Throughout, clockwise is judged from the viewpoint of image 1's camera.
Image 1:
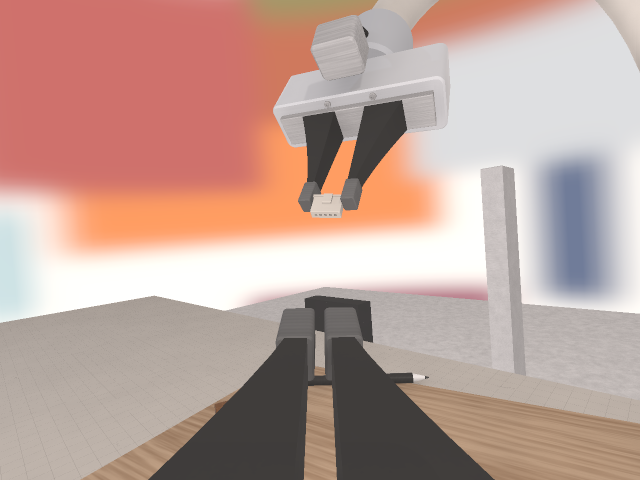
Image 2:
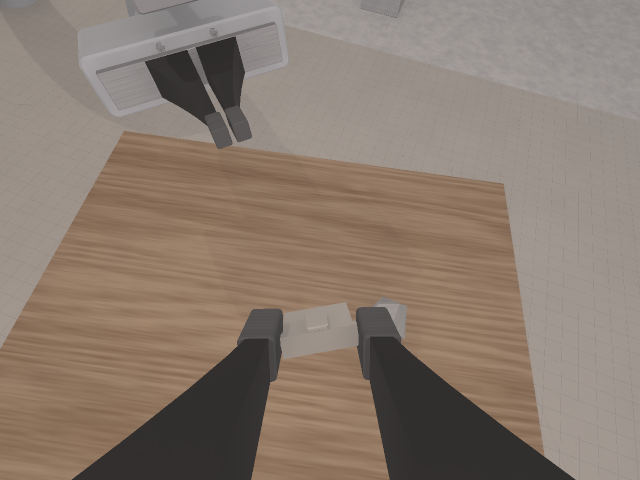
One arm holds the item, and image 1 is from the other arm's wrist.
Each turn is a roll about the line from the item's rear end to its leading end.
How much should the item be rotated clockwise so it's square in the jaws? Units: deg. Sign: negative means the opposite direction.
-8
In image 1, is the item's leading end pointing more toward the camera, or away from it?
toward
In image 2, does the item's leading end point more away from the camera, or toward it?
away
